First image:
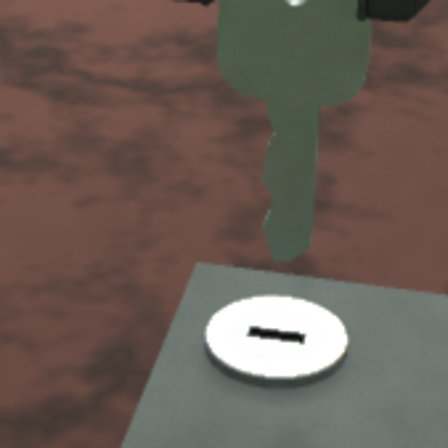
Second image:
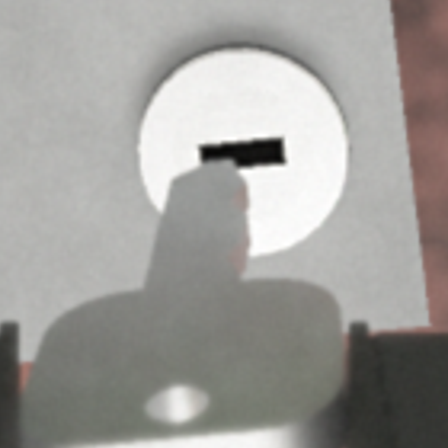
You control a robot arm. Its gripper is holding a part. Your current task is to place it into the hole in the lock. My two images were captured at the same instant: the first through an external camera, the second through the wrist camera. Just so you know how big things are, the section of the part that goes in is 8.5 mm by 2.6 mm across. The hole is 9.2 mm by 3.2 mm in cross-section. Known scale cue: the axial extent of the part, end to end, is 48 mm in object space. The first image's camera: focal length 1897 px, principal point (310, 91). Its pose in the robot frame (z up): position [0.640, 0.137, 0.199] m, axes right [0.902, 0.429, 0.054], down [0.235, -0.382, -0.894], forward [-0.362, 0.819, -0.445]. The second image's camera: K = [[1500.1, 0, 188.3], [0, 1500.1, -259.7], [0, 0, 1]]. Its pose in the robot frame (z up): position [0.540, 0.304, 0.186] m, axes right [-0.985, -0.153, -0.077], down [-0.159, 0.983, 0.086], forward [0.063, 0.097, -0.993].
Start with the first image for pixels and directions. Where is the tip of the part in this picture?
(282, 256)
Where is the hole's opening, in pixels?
(276, 335)
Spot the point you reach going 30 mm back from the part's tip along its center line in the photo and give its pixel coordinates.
(292, 75)
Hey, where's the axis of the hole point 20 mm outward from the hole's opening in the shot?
(282, 223)
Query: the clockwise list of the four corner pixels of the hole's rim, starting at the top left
(249, 325), (307, 333), (304, 344), (245, 336)
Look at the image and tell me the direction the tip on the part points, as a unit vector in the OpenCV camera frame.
[-0.05, 0.89, 0.45]
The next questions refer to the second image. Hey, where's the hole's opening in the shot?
(242, 154)
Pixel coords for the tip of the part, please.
(219, 174)
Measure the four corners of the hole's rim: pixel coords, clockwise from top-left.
(196, 143), (284, 134), (288, 165), (200, 173)
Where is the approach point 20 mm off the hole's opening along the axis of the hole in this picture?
(233, 233)
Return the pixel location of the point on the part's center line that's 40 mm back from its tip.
(185, 400)
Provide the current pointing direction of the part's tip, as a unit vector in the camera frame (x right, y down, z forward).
[0.08, -0.09, 0.99]
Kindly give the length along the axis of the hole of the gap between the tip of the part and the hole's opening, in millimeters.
17.0 mm
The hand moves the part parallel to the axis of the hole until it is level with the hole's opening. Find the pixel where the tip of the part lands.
(228, 113)
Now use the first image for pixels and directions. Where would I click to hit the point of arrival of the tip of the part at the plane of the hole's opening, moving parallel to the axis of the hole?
(276, 351)
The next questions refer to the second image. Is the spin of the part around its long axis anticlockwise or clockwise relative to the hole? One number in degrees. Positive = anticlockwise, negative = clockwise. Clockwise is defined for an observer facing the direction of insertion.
0
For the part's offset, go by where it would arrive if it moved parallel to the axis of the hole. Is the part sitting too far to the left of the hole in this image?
Yes
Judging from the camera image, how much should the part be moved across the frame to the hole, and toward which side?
1.9 mm toward the right
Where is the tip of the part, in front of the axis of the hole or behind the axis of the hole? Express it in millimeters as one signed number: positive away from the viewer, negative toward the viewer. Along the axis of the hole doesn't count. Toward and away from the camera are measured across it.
-4.1
